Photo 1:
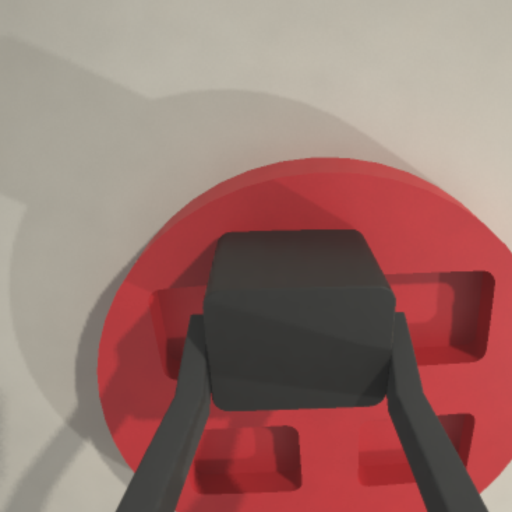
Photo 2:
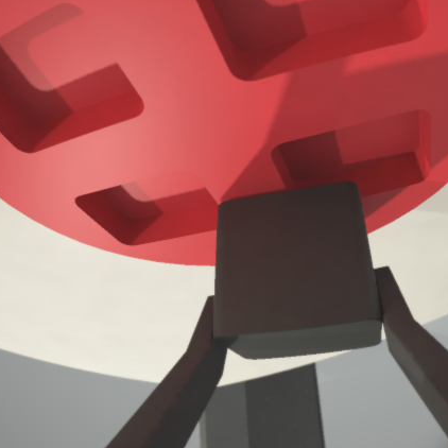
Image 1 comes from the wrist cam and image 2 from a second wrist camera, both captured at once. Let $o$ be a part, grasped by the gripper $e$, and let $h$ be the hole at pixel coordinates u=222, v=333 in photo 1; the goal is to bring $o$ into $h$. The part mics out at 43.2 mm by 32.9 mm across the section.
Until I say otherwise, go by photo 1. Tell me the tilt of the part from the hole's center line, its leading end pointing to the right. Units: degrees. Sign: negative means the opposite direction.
-2.1
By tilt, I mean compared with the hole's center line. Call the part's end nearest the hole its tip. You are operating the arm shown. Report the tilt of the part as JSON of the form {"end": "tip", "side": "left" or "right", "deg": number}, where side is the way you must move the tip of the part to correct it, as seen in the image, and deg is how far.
{"end": "tip", "side": "right", "deg": 2.1}
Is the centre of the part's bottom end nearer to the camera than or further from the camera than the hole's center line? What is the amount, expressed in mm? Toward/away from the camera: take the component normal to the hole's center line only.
21.3 mm nearer
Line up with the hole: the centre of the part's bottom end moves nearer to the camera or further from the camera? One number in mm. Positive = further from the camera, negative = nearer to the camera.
21.3
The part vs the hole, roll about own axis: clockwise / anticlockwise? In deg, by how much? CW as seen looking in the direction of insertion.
3.3 deg clockwise
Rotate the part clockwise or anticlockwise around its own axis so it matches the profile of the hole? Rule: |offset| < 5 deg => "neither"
neither
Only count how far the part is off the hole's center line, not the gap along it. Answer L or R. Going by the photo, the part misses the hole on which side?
R
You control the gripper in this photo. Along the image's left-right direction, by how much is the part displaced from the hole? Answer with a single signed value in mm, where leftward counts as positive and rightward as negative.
-19.7 mm
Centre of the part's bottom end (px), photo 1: (291, 281)
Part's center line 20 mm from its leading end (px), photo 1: (295, 311)
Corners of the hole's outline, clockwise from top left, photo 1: (146, 290), (287, 279), (294, 373), (165, 381)
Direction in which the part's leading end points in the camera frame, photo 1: [-0.04, -0.53, 0.85]
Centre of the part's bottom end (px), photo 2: (294, 218)
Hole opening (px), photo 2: (357, 165)
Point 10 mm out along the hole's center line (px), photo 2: (364, 193)
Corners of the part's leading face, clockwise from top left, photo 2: (213, 202), (357, 178), (363, 231), (245, 249)
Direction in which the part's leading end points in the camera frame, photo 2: [-0.05, -0.77, 0.64]
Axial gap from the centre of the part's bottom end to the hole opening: 2.1 mm
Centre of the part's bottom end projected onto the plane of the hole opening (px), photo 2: (294, 213)
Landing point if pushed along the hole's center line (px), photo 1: (291, 279)
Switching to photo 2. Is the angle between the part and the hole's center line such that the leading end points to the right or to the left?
Right
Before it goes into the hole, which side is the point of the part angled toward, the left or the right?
It's angled toward the right.
